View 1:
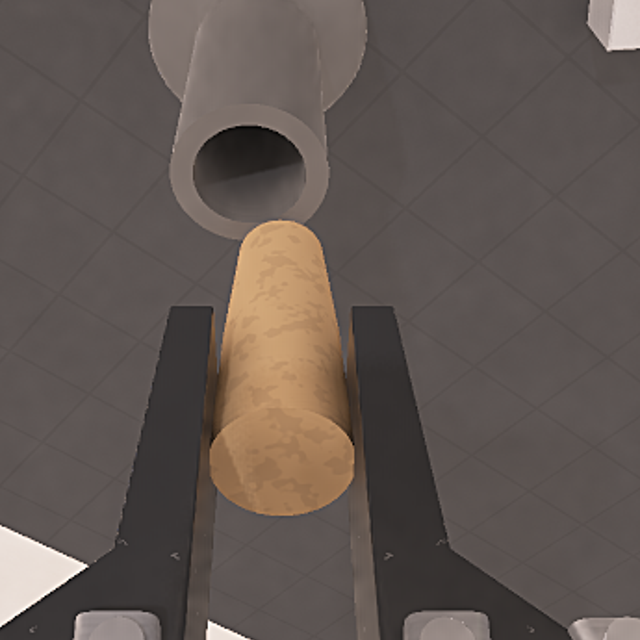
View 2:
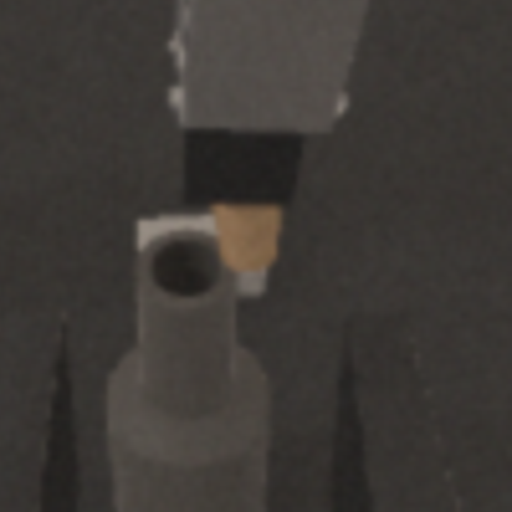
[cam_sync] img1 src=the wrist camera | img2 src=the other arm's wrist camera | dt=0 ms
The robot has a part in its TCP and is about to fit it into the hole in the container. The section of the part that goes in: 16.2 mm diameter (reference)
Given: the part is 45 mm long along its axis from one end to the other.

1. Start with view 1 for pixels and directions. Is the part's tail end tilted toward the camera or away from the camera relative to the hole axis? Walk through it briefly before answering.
If it were straight, the part would be seen about 36° from end-on
It's seen about 32° from end-on
Its tail end leans 36 - 32 = 4° toward the camera, so its leading end points away from the camera
=> toward
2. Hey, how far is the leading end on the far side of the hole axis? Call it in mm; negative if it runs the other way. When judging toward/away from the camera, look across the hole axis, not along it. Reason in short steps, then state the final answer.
View 1: leading end at (281, 256), hole at (249, 175)
View 2: leading end at (248, 250), hole at (186, 267)
Let g be the gap along the axis, d the offset away from view 1's camera, and s the offset to the right in view 1
s ≈ 5.3 mm
In view 1 it looks 12.5 mm out along the axis: 0.52 g + 0.86 d - 0.03 s = 12.5
In view 2 it looks 3.9 mm out along the axis: 0.63 g - 0.04 d + 0.77 s = 3.9
Solving: g = 0.6 mm, d = 14.3 mm
=> +14.3
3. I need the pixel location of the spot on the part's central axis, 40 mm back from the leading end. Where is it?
(281, 431)
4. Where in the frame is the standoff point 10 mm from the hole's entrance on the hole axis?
(247, 212)
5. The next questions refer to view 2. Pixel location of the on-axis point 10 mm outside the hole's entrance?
(186, 240)
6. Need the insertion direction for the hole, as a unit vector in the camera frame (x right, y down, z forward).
[0.00, 0.67, 0.74]
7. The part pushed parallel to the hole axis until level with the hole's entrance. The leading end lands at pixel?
(248, 252)
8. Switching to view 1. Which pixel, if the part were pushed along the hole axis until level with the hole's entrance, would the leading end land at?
(281, 254)
